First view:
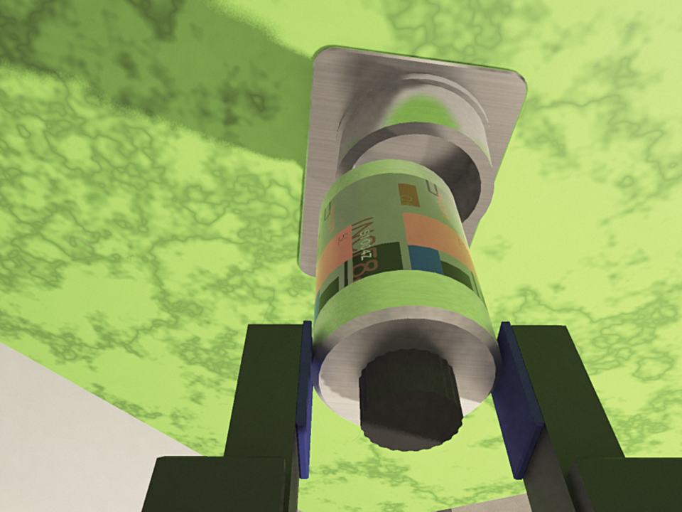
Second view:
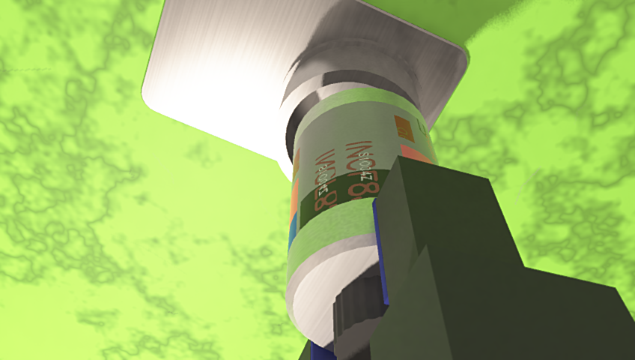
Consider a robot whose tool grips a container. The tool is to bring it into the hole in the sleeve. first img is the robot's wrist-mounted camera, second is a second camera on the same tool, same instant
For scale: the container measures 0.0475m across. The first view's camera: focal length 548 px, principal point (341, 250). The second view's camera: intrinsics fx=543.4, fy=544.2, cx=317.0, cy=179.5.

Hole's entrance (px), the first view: (413, 191)
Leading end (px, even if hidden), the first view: (387, 216)
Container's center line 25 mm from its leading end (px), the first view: (392, 261)
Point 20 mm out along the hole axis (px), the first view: (414, 226)
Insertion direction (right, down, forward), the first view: [0.08, -0.69, 0.72]
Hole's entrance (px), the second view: (348, 142)
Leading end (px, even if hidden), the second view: (361, 144)
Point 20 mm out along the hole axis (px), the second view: (346, 168)
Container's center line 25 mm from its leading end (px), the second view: (366, 189)
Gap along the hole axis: 18 mm
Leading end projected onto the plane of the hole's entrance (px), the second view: (361, 123)
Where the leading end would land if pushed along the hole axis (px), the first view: (387, 186)
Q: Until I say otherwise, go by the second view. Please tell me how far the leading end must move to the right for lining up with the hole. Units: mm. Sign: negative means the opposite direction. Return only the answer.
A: -5
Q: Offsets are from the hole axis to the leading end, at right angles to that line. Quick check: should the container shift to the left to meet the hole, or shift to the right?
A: It should shift to the left.
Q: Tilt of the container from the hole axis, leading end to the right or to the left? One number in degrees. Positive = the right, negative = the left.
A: -4
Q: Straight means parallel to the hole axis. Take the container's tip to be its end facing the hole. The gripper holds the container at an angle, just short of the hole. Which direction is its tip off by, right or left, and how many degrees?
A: Left, 4 degrees
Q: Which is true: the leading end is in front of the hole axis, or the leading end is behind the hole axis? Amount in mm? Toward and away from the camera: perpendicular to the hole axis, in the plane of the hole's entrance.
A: 9 mm in front
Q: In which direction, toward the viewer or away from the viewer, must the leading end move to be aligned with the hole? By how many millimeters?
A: 9 mm away
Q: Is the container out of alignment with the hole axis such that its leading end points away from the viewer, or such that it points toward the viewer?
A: Toward
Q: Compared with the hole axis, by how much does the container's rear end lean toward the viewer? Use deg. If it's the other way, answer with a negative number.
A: -6
